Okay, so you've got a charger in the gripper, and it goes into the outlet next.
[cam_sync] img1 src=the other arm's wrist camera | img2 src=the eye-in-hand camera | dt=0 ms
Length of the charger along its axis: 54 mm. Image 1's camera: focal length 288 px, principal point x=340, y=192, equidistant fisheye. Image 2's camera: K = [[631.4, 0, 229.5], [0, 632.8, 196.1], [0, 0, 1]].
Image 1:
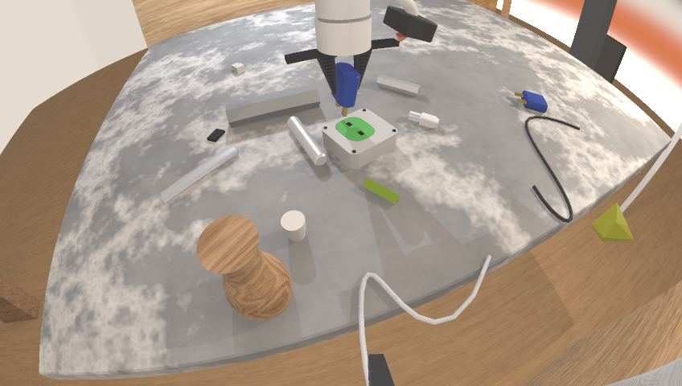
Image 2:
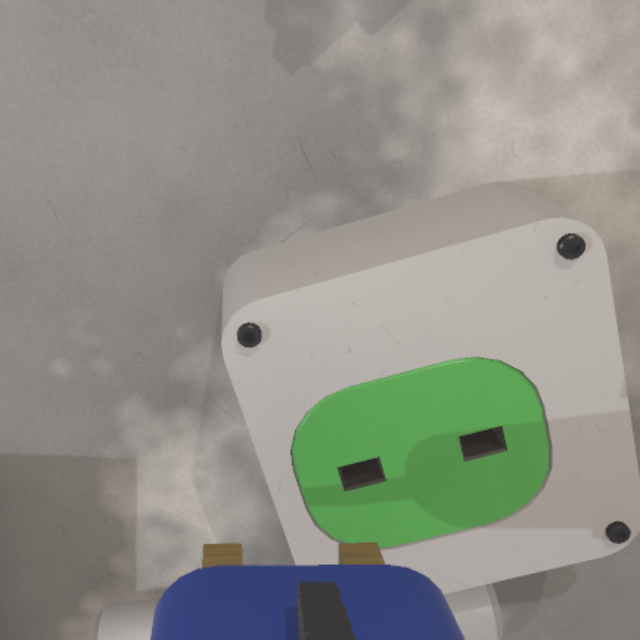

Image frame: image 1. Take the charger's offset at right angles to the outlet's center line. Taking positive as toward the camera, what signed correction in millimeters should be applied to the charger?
+20 mm
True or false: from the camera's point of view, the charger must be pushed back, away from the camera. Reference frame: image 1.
False
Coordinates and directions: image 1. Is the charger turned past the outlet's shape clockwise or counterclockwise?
clockwise
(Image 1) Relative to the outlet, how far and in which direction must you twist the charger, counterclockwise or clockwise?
Twist it 17° counterclockwise.
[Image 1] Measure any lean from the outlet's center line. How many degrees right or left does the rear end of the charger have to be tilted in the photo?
11° left.
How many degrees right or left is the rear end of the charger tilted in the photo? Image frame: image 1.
11° right.
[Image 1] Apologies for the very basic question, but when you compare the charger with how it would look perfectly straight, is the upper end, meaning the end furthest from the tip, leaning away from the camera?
Yes
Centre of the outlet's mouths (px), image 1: x=354, y=128
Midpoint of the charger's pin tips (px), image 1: x=340, y=110
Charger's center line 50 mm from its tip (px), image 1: x=347, y=72
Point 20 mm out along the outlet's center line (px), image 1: x=354, y=114
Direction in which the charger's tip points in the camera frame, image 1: [-0.15, 0.68, 0.72]
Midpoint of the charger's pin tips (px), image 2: x=289, y=552
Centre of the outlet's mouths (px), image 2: x=421, y=459
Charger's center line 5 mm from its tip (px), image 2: x=293, y=573
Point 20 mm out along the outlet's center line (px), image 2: x=461, y=551
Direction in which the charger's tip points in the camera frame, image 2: [-0.01, -0.09, 1.00]
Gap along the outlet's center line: 12 mm
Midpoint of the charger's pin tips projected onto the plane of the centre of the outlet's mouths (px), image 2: x=283, y=498
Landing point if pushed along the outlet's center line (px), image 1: x=340, y=118
